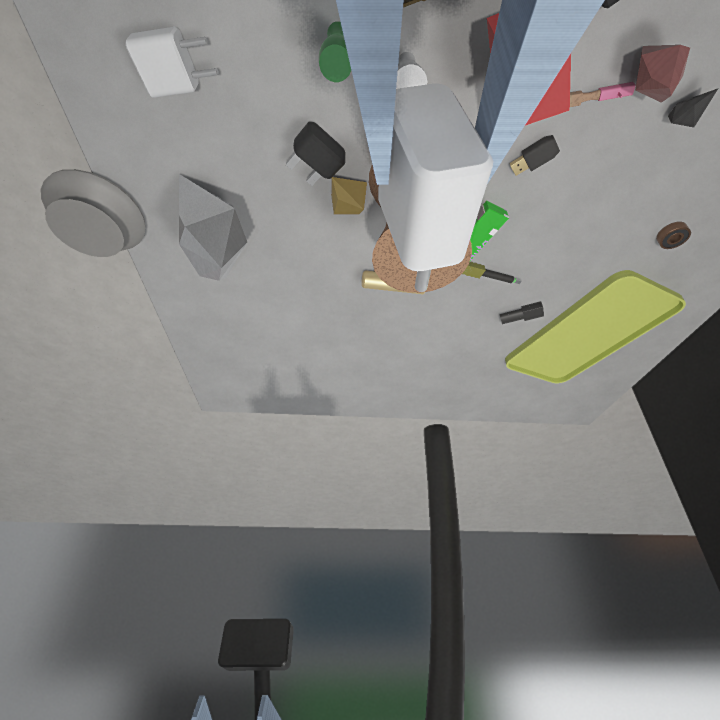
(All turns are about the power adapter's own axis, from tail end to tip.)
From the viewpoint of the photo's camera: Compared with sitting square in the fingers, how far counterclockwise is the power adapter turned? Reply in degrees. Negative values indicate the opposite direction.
13
